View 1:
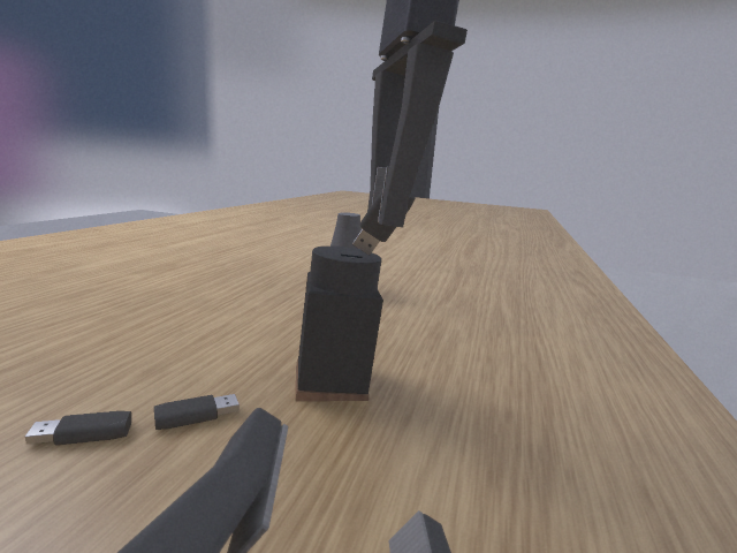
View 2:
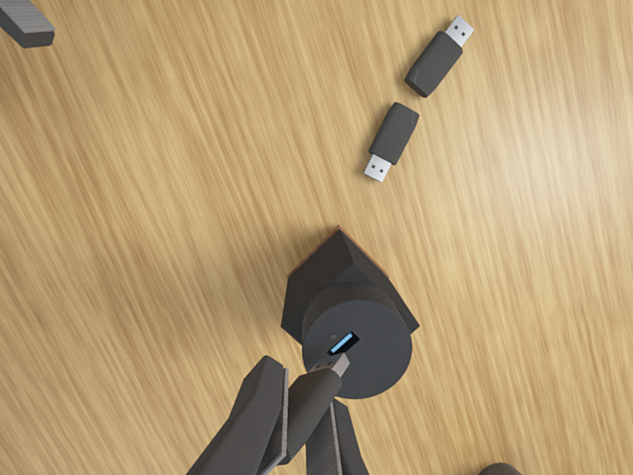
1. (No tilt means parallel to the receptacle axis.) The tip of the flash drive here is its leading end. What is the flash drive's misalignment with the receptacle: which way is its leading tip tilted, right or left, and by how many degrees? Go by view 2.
Right, 29 degrees

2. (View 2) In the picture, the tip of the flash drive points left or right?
right

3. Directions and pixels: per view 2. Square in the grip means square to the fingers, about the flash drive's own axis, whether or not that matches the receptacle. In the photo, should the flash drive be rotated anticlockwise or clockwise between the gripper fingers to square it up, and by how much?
It should be rotated 14° anticlockwise between the fingers.

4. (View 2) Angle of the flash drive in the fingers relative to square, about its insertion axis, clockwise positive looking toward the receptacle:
+14°

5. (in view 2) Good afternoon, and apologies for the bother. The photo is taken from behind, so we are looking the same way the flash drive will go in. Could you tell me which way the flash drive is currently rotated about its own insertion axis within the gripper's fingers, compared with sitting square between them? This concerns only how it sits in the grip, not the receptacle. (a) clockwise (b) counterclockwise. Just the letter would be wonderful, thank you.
a

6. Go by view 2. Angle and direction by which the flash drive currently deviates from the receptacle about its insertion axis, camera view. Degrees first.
12° clockwise

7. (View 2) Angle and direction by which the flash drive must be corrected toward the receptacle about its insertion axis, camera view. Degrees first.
12° counterclockwise

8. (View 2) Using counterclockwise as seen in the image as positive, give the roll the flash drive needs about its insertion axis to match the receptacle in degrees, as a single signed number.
12

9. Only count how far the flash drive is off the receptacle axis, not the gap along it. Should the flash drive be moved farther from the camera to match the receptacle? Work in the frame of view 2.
No

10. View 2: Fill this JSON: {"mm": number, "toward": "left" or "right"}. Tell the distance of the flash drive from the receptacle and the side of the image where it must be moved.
{"mm": 4.3, "toward": "right"}

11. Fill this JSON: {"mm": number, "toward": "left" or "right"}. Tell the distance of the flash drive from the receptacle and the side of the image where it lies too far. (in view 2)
{"mm": 4.3, "toward": "left"}
